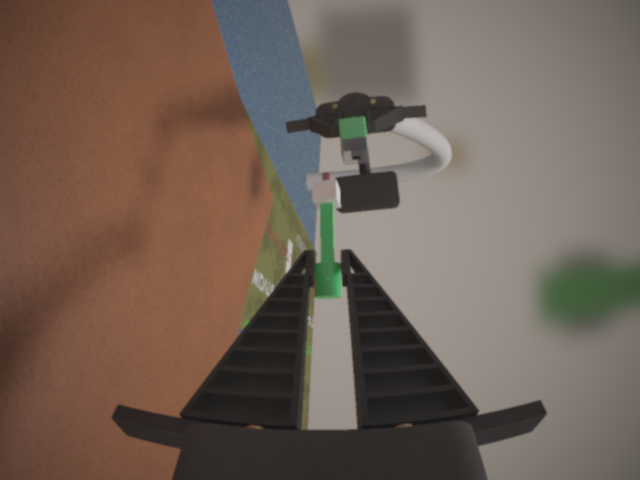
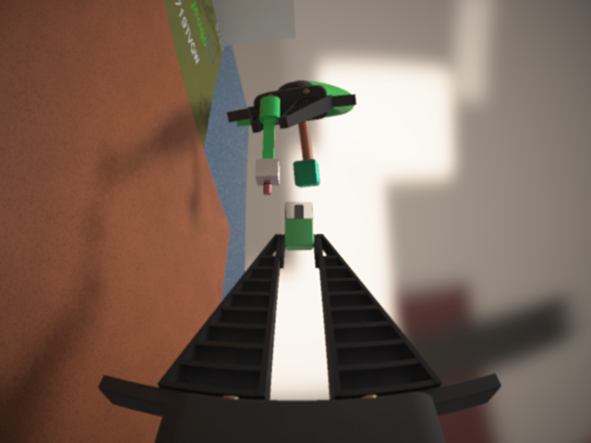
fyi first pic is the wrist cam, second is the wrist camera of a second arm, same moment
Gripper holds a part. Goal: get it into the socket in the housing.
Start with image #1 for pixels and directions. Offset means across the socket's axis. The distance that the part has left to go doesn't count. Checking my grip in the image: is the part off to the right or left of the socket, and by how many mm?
Left, 17.1 mm

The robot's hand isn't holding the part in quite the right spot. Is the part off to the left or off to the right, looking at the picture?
It's off to the left.

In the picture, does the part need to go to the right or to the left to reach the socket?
It needs to go to the right.

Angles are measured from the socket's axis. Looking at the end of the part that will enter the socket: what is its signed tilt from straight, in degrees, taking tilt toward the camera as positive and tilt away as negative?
-1.9°

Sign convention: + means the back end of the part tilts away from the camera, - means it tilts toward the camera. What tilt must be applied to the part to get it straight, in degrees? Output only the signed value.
+1.9

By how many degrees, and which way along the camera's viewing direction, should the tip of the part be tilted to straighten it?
1.9° toward the camera

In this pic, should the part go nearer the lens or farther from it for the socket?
Nearer

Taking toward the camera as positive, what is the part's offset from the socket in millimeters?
-4.8 mm

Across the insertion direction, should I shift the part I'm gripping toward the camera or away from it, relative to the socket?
I should shift it toward the camera.
